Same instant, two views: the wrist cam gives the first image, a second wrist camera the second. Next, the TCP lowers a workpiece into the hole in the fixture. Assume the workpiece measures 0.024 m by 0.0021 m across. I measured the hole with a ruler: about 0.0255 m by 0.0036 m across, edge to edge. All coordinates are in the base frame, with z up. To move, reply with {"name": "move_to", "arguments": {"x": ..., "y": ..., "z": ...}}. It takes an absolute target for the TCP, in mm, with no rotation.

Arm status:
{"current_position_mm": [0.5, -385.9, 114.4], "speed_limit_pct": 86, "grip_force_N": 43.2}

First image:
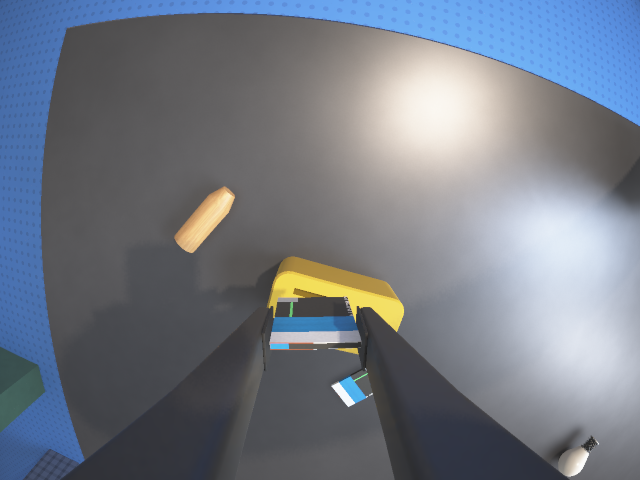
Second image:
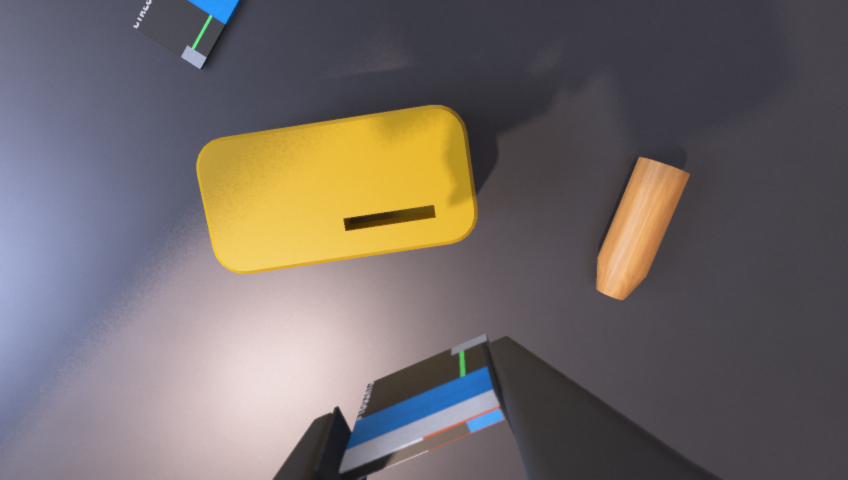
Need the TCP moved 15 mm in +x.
{"name": "move_to", "arguments": {"x": 15.5, "y": -385.9, "z": 114.4}}
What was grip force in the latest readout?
43.2 N
